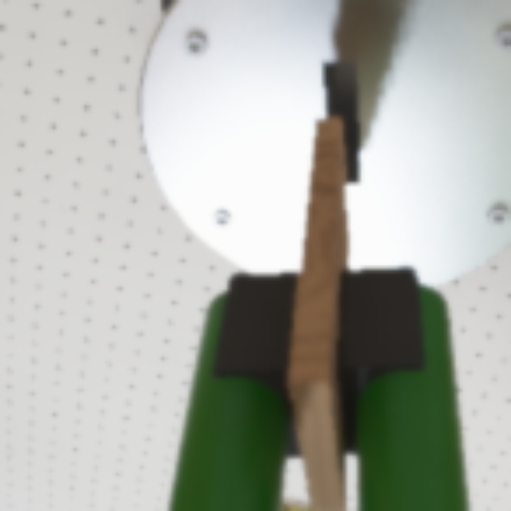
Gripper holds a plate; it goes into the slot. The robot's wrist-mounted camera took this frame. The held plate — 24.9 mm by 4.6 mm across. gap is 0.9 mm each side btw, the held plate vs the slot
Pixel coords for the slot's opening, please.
[342, 125]

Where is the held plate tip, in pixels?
[333, 179]

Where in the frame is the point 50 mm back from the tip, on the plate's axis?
[322, 383]

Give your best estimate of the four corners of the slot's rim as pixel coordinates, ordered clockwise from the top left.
[321, 61], [356, 60], [362, 185], [329, 185]

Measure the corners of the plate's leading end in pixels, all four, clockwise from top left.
[314, 117], [341, 116], [351, 235], [326, 237]

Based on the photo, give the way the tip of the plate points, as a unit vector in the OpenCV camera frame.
[-0.03, -0.57, 0.82]

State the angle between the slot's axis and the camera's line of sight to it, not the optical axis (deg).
31°

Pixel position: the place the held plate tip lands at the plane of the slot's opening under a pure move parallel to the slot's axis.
[337, 144]

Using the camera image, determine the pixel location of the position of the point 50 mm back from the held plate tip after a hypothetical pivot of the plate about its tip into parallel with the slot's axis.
[310, 390]

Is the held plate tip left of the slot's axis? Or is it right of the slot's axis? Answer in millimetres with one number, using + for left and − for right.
0.6

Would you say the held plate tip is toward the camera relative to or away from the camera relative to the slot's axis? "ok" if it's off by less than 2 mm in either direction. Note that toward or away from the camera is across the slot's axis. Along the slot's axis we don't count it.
Away

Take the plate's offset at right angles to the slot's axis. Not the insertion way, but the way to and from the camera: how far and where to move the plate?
4.1 mm closer to the camera

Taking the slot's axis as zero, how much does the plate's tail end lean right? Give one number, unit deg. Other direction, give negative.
2

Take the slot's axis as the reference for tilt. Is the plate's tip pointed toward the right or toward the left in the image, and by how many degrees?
Toward the left, 2°

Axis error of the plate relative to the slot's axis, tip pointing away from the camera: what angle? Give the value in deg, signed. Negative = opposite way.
2
